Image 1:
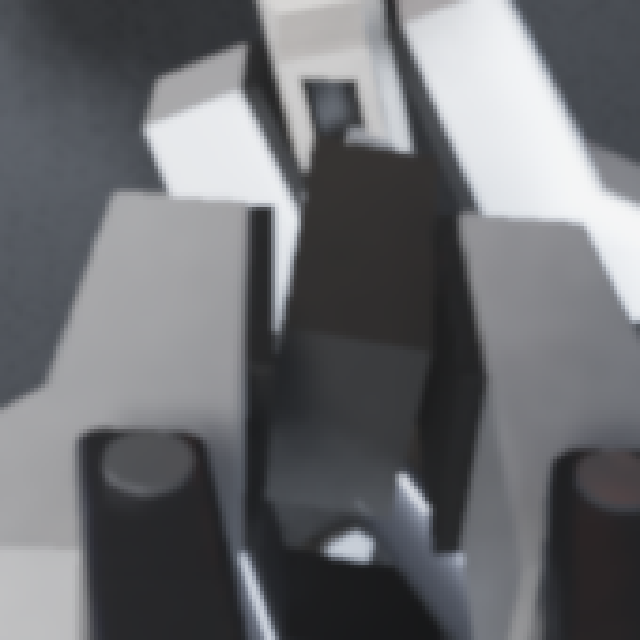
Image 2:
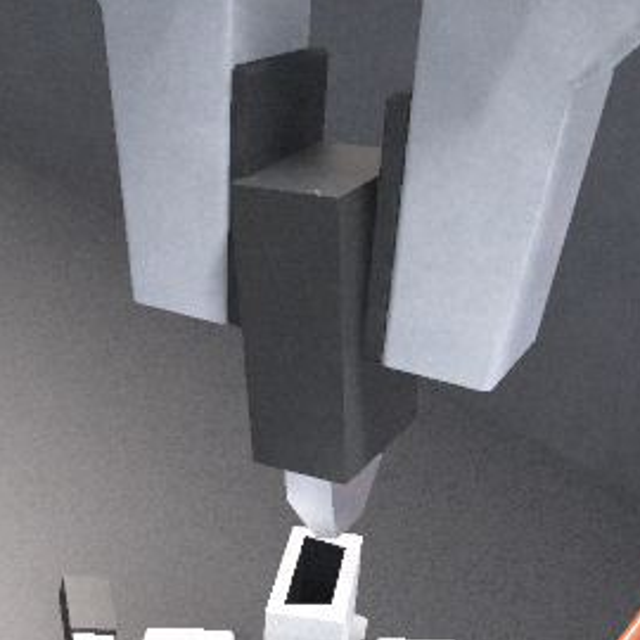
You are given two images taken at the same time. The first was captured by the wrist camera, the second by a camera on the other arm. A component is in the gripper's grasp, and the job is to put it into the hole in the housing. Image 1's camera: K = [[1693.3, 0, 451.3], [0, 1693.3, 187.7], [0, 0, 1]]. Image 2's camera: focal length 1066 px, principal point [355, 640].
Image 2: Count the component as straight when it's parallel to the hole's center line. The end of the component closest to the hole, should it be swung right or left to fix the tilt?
It should be swung left.
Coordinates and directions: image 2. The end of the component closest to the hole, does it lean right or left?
It leans right.
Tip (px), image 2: [340, 524]
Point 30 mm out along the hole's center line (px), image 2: [340, 279]
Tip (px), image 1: [365, 162]
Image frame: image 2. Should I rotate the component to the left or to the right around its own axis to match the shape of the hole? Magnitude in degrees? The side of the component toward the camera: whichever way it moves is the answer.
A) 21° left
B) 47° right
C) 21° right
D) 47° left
C
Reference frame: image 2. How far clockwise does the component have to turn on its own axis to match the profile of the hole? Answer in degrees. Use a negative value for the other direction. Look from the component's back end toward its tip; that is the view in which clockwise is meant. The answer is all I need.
-21
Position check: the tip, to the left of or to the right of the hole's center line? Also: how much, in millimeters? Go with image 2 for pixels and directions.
Right, 2 mm
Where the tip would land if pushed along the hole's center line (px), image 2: [335, 571]
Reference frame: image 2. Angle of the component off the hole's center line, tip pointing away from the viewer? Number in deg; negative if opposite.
1
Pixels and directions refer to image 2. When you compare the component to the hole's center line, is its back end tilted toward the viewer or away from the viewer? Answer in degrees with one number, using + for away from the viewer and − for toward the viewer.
-1
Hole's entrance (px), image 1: [341, 139]
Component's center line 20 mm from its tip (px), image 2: [334, 330]
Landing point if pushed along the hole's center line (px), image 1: [362, 130]
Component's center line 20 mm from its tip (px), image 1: [351, 305]
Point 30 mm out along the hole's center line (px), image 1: [357, 342]
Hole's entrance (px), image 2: [317, 571]
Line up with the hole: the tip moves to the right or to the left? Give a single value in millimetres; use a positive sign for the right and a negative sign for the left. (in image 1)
-2
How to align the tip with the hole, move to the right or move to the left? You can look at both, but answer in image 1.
Left
